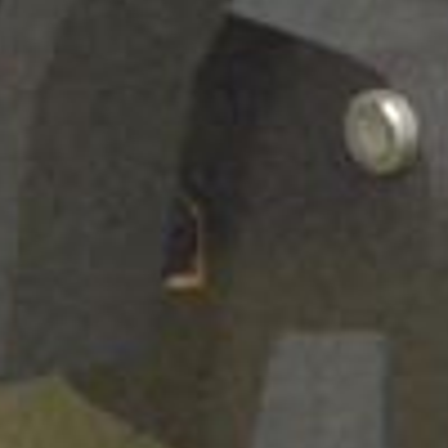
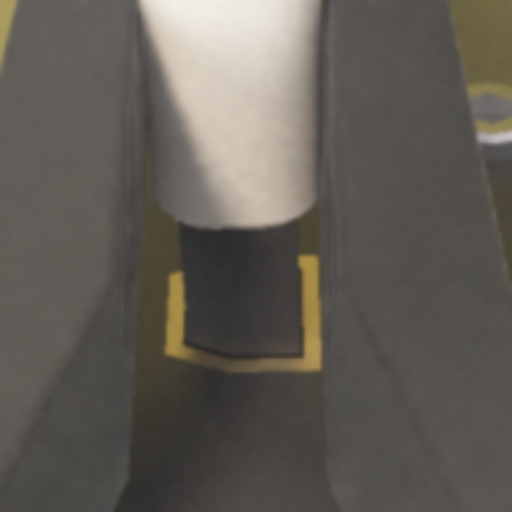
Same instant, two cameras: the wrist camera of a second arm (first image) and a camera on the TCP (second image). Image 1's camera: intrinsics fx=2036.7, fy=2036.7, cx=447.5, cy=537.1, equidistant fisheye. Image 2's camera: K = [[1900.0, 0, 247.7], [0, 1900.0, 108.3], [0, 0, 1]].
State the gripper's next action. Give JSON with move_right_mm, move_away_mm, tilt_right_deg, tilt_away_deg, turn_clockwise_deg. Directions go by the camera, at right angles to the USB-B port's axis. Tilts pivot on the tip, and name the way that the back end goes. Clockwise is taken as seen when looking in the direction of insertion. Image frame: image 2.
{"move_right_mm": 0.0, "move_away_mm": 0.2, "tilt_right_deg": 0, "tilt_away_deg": 0, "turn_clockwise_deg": 0}
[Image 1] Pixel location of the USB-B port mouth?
[169, 234]
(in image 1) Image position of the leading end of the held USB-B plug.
[168, 232]
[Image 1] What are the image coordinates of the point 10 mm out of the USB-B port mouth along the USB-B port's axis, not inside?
[90, 262]
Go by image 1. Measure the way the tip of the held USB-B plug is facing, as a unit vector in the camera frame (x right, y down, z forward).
[0.66, -0.35, 0.66]
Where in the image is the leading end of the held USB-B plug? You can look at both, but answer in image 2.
[243, 313]
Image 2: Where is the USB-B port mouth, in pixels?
[243, 312]
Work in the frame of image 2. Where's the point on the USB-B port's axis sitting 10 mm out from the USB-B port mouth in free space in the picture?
[238, 197]
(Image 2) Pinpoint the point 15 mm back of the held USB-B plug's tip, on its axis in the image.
[236, 135]
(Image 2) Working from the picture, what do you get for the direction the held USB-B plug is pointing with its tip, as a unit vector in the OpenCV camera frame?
[0.03, 0.79, 0.62]
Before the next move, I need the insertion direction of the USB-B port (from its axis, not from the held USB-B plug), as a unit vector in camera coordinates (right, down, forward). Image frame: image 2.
[0.03, 0.79, 0.62]
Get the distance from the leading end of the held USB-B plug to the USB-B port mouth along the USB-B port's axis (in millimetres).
0.2
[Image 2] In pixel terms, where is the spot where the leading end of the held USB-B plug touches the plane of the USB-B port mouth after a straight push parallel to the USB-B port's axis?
[243, 315]
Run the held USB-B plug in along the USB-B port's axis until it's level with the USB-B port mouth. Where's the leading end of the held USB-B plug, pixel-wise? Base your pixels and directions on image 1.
[169, 232]
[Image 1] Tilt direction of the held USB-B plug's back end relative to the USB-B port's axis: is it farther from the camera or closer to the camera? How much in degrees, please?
0°
